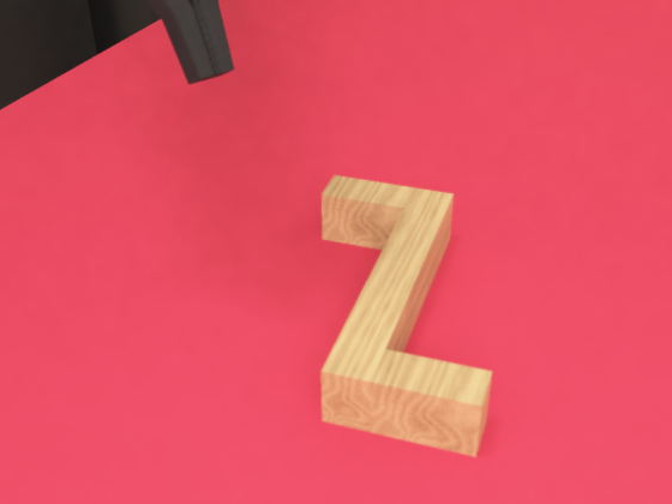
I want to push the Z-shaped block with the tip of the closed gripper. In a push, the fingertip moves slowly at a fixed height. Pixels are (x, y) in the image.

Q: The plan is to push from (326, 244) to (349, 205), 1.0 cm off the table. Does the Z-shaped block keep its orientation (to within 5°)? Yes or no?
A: No
